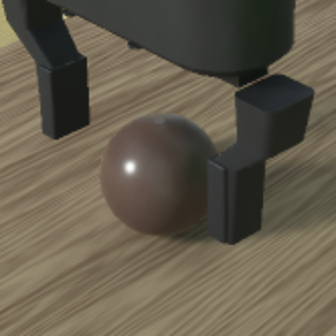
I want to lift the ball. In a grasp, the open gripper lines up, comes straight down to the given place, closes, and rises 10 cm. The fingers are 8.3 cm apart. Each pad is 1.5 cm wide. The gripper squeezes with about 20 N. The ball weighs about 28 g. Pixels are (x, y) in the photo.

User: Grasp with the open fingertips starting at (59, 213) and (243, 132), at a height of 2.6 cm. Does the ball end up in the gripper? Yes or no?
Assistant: Yes
